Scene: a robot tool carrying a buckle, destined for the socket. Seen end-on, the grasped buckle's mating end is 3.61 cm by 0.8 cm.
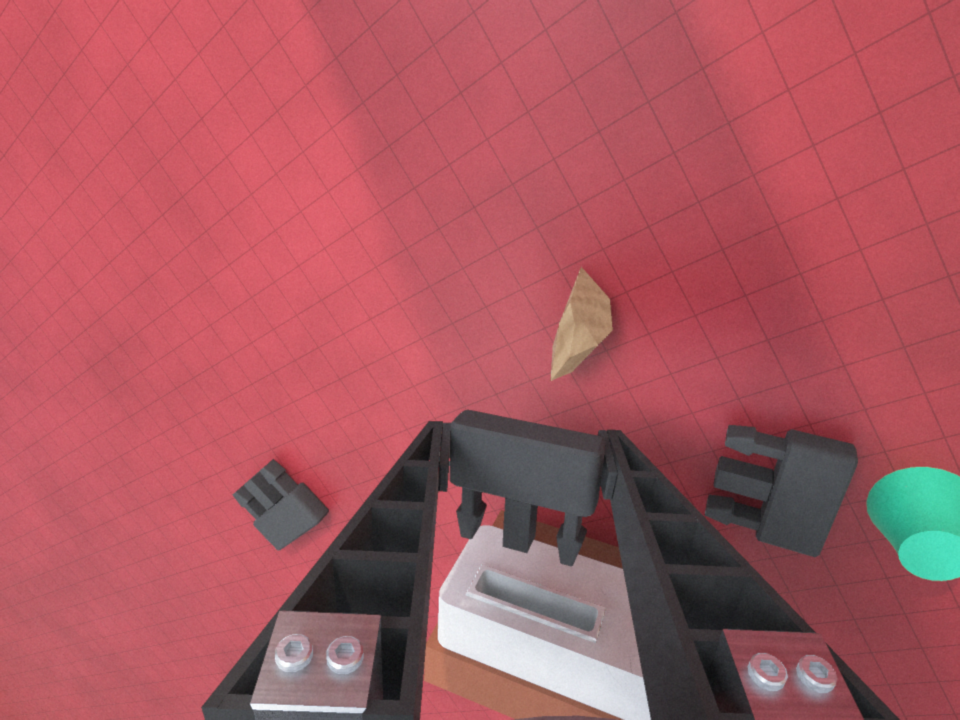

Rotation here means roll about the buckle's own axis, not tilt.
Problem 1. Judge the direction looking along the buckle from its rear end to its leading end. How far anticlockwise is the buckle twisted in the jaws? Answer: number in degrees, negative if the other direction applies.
-21
